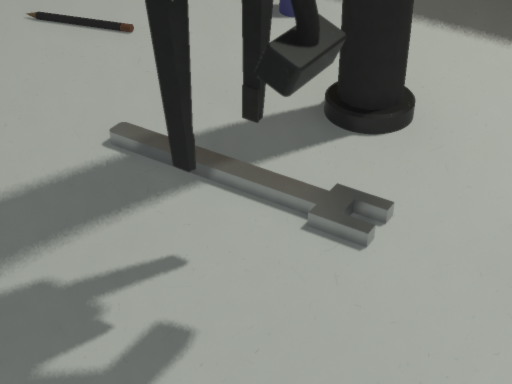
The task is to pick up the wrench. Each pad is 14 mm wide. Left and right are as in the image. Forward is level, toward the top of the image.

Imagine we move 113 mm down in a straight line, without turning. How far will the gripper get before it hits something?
About 106 mm
